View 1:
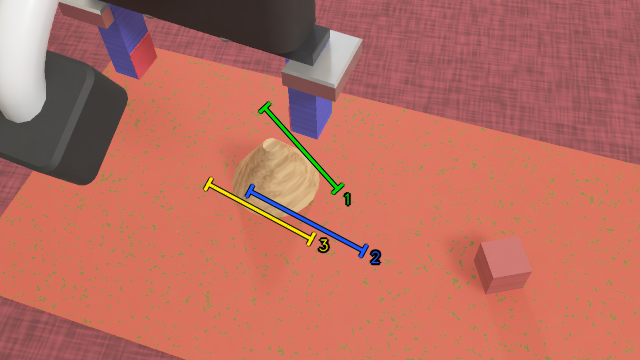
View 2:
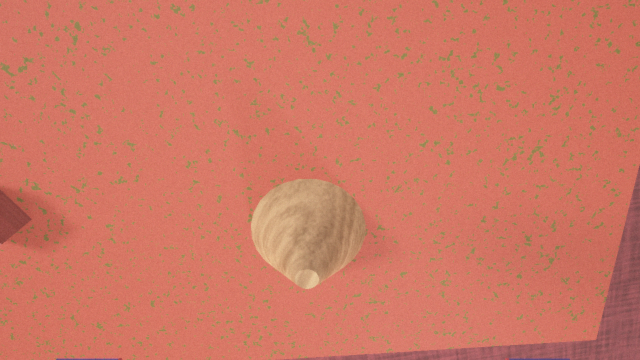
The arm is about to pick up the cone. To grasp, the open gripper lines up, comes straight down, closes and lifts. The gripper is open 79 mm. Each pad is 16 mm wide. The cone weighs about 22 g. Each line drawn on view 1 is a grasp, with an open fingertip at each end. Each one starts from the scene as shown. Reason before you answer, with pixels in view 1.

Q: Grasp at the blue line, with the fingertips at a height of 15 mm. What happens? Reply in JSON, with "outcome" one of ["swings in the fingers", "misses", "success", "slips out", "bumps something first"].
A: Open fingertips: (249, 191) and (363, 250)
Way in: a finger hits the cone at (256, 176).
Answer: {"outcome": "bumps something first"}

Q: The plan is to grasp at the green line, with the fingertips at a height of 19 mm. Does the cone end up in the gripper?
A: Open fingertips: (264, 107) and (337, 188)
Way in: clear.
The fingers overlap it by 7 mm from their tips.
They meet a corner or a slope.
That's too steep for friction to hold.
Answer: No
